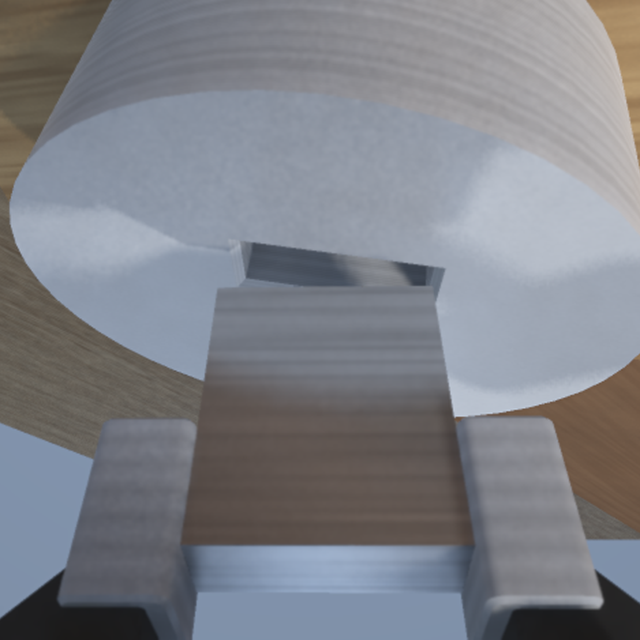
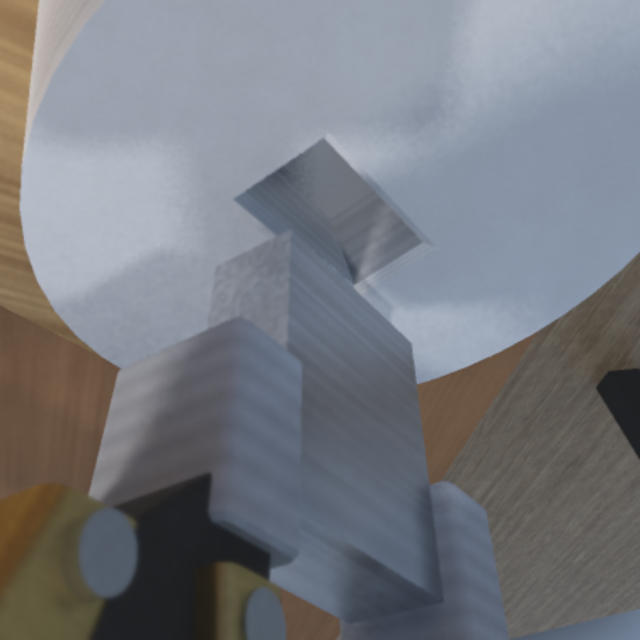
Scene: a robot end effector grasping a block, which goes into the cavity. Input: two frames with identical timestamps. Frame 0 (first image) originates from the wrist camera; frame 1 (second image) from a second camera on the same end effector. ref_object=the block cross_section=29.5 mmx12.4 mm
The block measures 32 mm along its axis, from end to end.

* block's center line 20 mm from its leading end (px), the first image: [326, 453]
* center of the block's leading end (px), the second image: [318, 306]
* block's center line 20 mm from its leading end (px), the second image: [319, 449]
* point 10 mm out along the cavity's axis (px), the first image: [325, 338]
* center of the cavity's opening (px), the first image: [333, 278]
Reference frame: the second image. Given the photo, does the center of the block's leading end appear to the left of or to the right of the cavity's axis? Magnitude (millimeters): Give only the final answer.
7.2 mm left
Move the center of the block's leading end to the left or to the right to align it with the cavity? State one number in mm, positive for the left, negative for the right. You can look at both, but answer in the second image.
-7.2
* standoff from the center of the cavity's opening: 9.8 mm
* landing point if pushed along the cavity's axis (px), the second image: [301, 252]
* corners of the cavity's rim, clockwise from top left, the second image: [246, 198], [326, 144], [426, 248], [357, 291]
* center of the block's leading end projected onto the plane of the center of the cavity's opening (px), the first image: [334, 254]
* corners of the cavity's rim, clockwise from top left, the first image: [237, 244], [435, 271], [424, 311], [243, 285]
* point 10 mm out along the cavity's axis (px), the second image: [364, 278]
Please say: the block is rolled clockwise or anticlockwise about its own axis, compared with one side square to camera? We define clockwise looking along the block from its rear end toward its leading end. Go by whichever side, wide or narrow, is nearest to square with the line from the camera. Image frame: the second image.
anticlockwise
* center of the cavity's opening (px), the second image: [343, 225]
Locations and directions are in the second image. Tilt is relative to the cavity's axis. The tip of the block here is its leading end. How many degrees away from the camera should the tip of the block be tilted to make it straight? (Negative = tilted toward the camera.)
-3.7°
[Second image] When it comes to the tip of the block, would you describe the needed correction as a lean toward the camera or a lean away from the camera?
Toward
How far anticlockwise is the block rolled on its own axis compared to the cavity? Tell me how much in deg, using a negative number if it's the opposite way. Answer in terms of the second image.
2.3
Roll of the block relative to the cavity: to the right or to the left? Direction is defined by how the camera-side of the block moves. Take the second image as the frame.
left
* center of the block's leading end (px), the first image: [325, 314]
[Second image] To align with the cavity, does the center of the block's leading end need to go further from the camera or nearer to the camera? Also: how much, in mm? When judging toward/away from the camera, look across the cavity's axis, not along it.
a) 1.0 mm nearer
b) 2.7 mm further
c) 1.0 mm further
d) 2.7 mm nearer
d
